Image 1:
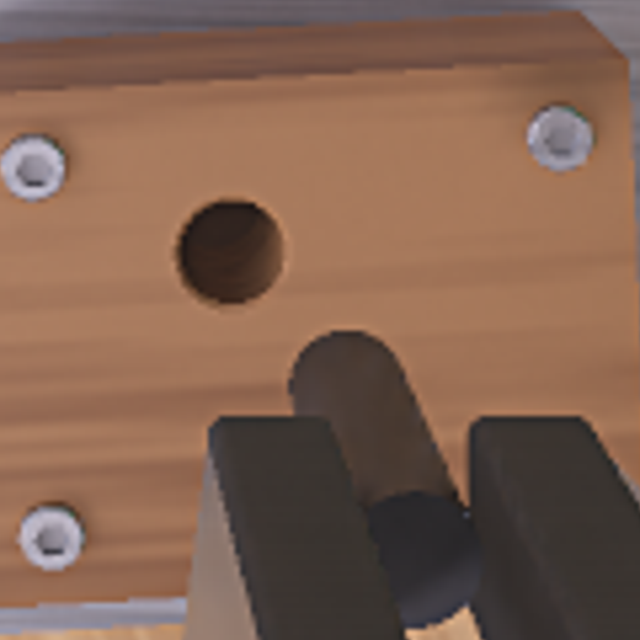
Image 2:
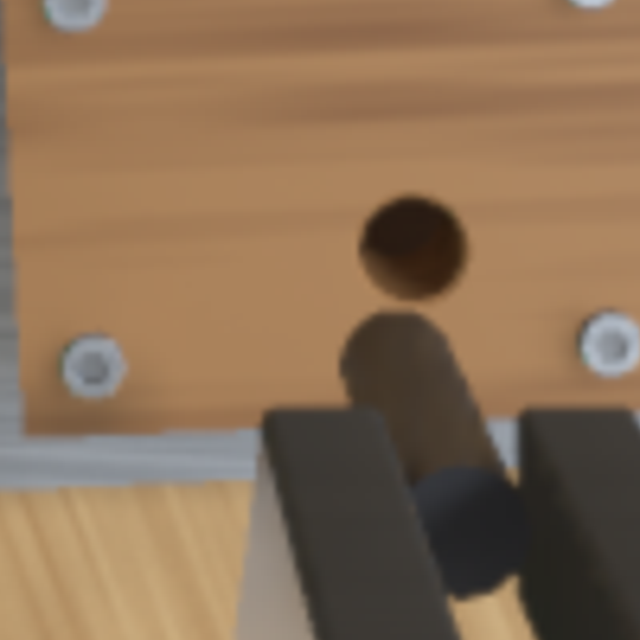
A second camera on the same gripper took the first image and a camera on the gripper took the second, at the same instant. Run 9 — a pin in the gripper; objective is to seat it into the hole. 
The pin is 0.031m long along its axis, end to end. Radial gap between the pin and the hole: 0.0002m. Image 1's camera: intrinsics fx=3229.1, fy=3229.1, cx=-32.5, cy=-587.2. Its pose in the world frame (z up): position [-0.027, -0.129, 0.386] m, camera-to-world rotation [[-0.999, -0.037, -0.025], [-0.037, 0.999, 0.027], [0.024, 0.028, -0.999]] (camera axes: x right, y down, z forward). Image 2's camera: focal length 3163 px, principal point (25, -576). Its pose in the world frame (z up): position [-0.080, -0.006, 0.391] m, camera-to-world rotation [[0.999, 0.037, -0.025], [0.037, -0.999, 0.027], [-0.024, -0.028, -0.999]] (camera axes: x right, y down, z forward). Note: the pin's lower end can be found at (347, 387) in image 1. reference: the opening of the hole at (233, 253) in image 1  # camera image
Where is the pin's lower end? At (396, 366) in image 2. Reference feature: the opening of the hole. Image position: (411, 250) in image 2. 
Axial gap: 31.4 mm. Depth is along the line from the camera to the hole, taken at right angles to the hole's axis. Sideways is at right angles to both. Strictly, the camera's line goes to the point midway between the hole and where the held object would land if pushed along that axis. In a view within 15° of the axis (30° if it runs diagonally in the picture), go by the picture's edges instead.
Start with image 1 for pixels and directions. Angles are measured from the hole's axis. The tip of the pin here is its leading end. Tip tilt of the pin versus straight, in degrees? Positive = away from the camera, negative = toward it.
+2°
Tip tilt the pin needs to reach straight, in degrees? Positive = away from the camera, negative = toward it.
-2°
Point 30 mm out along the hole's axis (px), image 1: (281, 386)
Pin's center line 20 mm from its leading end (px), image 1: (387, 491)
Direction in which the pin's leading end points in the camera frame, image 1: [0.00, 0.00, 1.00]
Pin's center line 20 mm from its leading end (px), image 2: (436, 466)
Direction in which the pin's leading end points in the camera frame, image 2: [0.00, 0.00, 1.00]
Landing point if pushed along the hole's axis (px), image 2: (358, 254)
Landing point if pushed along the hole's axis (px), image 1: (287, 248)
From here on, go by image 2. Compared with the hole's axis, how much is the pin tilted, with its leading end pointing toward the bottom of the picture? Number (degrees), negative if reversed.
-2
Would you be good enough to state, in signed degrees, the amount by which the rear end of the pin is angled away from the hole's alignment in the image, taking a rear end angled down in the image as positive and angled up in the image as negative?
+2°
